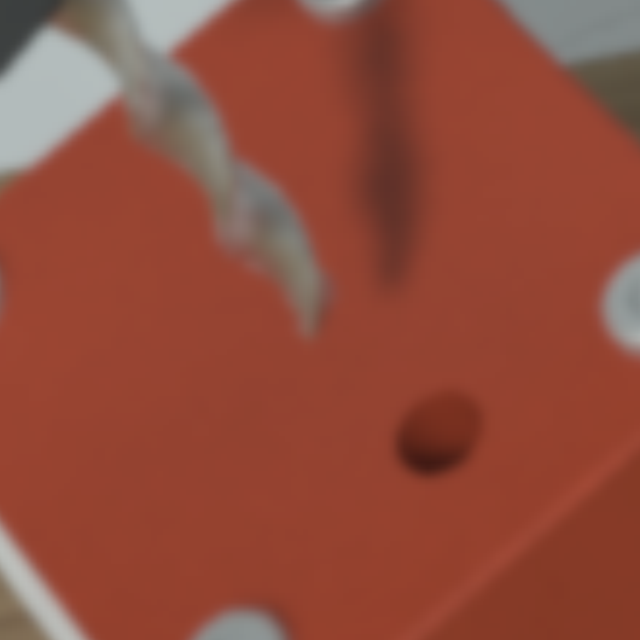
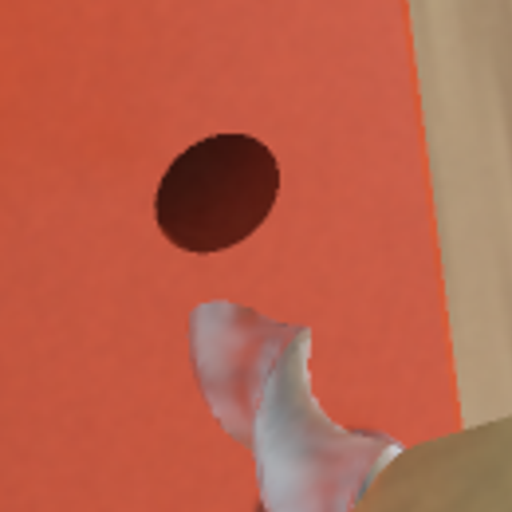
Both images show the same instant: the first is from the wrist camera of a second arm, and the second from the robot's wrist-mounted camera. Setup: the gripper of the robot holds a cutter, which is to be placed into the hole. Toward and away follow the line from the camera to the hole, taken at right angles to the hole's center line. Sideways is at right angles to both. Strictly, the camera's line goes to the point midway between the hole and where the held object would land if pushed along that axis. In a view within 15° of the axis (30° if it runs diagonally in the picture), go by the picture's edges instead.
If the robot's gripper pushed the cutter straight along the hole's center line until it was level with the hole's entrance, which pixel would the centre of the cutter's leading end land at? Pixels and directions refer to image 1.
(405,421)
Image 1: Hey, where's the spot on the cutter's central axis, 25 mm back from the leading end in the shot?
(103,29)
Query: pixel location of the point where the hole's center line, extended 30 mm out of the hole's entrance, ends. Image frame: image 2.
(444,491)
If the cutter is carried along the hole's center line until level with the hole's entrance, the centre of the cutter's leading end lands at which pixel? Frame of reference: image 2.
(169,231)
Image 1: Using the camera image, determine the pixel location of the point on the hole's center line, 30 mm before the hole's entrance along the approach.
(199,118)
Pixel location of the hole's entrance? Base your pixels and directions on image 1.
(439,433)
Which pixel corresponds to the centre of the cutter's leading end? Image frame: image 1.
(316,305)
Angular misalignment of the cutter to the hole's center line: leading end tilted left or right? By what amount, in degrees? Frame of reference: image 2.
Right, 1°
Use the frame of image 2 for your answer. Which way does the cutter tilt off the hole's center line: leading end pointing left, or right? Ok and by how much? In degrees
Right, 1°
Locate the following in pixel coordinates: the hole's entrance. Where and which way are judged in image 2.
(218,192)
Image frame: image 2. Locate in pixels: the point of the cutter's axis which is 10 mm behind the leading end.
(305,440)
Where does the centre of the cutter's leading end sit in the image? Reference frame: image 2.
(236,331)
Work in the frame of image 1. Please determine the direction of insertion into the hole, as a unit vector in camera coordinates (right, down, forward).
[0.37, 0.65, 0.66]
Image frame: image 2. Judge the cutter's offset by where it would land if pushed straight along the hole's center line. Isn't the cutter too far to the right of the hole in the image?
No
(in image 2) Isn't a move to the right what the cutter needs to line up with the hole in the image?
Yes
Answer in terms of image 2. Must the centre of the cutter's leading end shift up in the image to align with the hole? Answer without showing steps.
Yes
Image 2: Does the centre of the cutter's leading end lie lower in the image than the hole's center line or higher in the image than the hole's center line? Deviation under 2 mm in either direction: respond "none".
none
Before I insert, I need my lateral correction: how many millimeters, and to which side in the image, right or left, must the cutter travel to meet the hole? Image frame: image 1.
1.0 mm, right
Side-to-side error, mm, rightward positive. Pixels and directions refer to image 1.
-1.0 mm
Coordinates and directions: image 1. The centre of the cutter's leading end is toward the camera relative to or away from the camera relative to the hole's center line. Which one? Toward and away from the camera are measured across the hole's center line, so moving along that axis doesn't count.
Away
